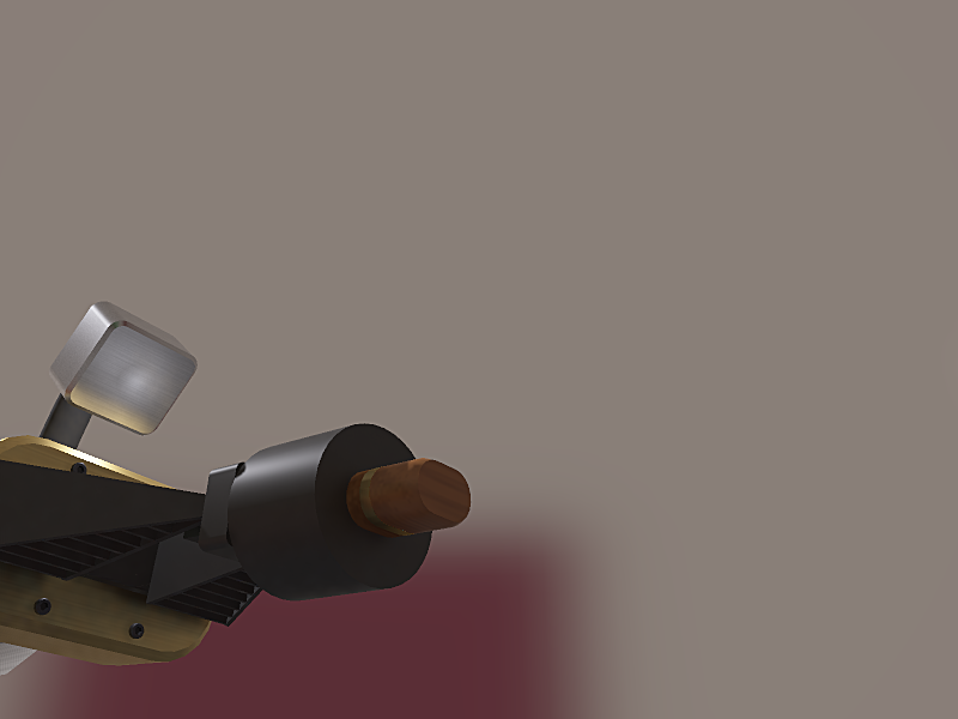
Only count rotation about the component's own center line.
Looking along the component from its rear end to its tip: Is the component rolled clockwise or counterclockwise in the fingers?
Clockwise
